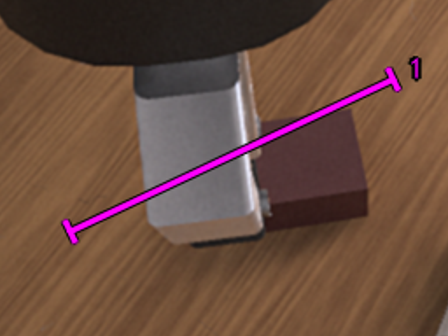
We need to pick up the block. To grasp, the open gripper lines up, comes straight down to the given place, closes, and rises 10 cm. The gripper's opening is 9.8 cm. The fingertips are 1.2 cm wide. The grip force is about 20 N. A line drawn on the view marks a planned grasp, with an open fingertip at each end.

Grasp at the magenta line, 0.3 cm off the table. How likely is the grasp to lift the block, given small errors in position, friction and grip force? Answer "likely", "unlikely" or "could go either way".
unlikely
